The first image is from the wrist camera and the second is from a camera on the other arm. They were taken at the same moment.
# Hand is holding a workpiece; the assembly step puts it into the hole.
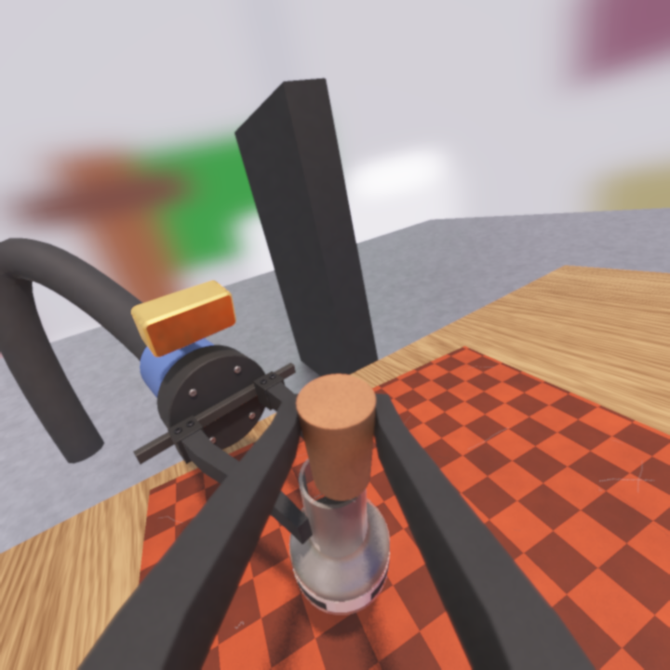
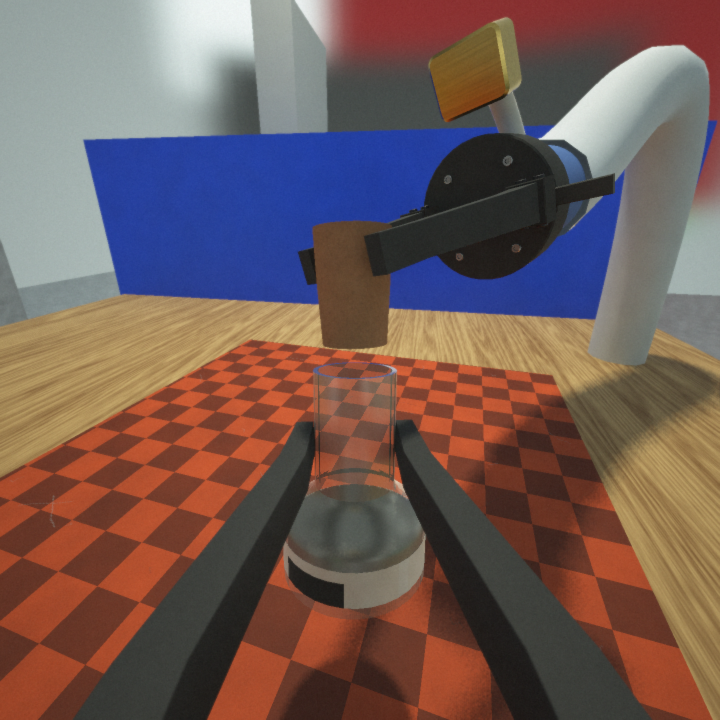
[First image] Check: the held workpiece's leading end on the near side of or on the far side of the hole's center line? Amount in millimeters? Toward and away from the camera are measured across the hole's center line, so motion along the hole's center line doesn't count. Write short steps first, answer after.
The first image: tip at (341, 473), hole at (332, 475)
The second image: tip at (355, 343), hole at (355, 369)
Let g be the gap along the axis, d the offset away from the first image's camera, and s the offset to the right in the first image
s ≈ 4.2 mm
In the first image it looks 0.3 mm out along the axis: 0.56 g + 0.83 d - 0.02 s = 0.3
In the second image it looks 9.8 mm out along the axis: 0.98 g - 0.15 d + 0.12 s = 9.8
Solving: g = 8.7 mm, d = -5.4 mm
So: 5.4 mm to the near side
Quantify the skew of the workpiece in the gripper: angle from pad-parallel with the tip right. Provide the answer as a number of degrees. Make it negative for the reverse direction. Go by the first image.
4
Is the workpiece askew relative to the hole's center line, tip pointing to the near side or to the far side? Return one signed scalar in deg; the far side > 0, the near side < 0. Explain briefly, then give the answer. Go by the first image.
If it were straight, the workpiece would be seen about 34° from end-on
It's seen about 36° from end-on
Its back end leans 36 - 34 = 2° to the far side, so its tip points to the near side
So: -2
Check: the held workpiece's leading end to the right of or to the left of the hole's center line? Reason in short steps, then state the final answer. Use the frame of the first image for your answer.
Tip at (341, 473), hole at (332, 475)
Gap along the axis ≈ 8.6 mm
Pushed straight in, it lands at (342, 485)
Its miss has a component of 9.6 px right
Scale that way ≈ 2.27 px/mm
Offset = 9.6 / 2.27 = 4.2 mm
So: Right
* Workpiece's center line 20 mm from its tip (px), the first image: (339, 440)
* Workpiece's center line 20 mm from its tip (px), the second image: (353, 289)
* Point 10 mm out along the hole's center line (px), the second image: (355, 342)
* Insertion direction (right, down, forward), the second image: [-0.01, 0.99, 0.15]
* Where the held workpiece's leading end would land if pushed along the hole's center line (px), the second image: (354, 366)
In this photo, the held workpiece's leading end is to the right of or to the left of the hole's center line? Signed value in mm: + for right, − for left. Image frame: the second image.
-0.1
